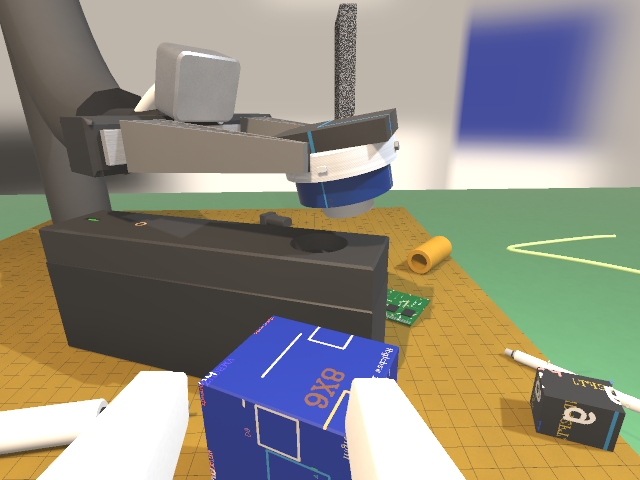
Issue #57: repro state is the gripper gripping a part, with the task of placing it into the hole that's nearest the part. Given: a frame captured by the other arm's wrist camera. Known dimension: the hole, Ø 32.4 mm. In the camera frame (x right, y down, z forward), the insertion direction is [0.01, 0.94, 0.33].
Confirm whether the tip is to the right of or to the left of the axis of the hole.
Right
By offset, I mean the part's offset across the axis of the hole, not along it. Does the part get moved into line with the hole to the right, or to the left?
left
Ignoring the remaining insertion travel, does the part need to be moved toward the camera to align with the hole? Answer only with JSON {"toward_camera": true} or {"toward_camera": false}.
{"toward_camera": true}
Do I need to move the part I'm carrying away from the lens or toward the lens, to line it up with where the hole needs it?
I need to move it toward the lens.
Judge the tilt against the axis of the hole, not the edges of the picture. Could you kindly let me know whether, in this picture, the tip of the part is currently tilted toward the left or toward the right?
The tip is tilted toward the right.
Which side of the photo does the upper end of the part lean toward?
The left.
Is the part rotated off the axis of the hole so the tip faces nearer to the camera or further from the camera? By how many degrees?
Further, 3°
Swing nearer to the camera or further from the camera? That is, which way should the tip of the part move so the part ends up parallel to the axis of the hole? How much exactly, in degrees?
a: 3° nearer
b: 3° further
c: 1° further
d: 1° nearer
a
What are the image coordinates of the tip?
(348, 209)
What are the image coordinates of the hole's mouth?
(319, 242)
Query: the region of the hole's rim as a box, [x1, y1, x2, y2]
[290, 233, 348, 252]
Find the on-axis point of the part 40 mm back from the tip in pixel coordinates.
(335, 135)
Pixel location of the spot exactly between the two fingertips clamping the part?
(346, 151)
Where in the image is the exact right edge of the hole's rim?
(348, 242)
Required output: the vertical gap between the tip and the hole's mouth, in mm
18 mm
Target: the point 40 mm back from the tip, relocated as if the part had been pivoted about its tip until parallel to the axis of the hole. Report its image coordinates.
(350, 133)
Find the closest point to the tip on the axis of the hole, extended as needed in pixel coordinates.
(318, 210)
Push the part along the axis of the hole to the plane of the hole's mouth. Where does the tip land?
(348, 240)
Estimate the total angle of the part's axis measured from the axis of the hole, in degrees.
12°
